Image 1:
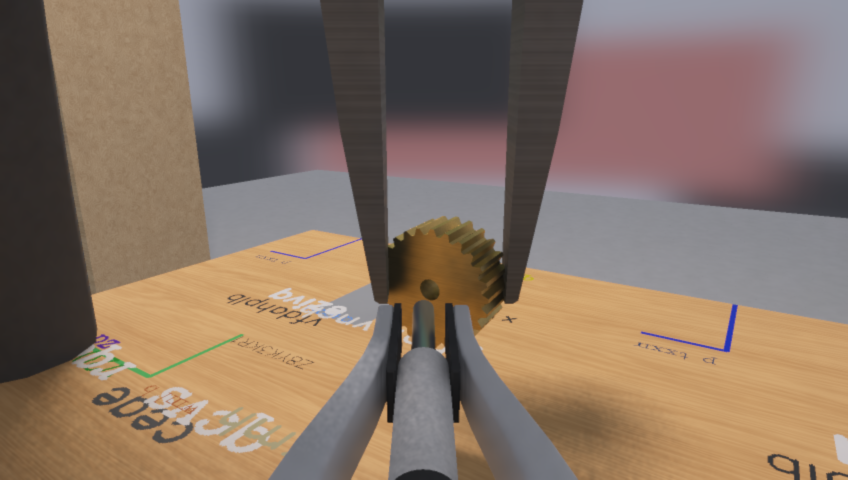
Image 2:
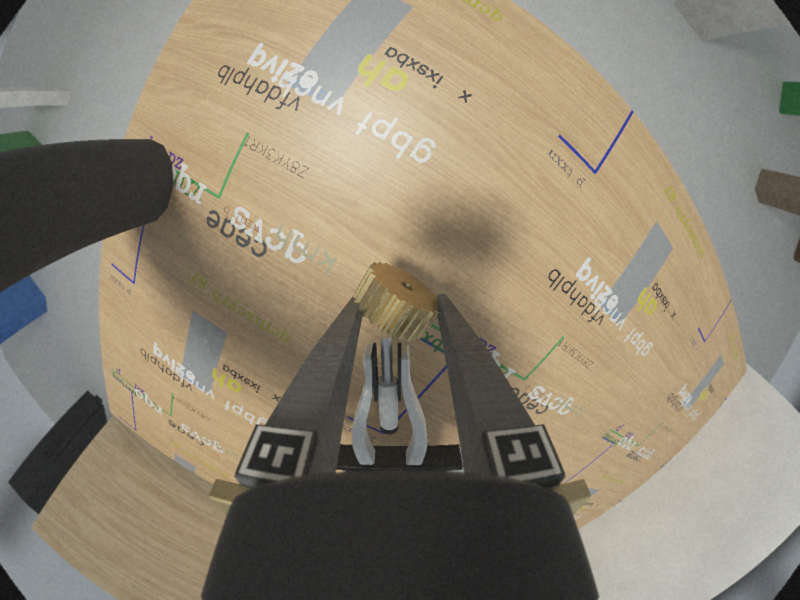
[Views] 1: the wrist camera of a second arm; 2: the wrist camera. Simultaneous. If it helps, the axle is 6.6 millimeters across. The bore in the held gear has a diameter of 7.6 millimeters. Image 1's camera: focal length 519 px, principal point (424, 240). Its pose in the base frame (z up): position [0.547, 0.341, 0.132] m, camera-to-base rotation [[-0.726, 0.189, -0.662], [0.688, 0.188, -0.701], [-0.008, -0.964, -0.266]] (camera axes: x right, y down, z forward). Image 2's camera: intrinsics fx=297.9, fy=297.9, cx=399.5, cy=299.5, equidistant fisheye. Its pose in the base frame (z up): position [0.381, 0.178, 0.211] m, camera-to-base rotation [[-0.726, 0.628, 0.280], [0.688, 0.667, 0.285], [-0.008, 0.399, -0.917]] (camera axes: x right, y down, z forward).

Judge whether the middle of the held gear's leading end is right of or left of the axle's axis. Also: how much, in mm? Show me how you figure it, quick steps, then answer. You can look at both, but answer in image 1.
Leading end at (429, 289), axle at (423, 309)
Gap along the axis ≈ 14.2 mm
Pushed straight on, it lands at (430, 308)
Its miss has a component of 6.8 px right
Scale that way ≈ 3.23 px/mm
Offset = 6.8 / 3.23 = 2.1 mm
So: right, 2.1 mm

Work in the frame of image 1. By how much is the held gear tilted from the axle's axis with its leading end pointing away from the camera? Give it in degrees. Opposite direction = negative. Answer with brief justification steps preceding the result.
Leading end at (429, 289)
10 mm back along its center line: (443, 280)
If it were straight, that would be at (429, 278)
The difference has a component of 0.3 px farther from the camera
At about 2.63 px/mm, that's 0.3 / 2.63 = 0.1 mm
Its rear end leans asin(0.1 / 10) = 1° that way, so its leading end points closer to the camera
So: -1
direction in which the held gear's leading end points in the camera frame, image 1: [-0.50, 0.26, -0.82]
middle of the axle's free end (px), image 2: (386, 335)
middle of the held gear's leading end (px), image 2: (389, 313)
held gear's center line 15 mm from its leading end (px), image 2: (403, 290)
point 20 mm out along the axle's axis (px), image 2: (385, 303)
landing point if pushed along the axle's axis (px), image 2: (389, 335)
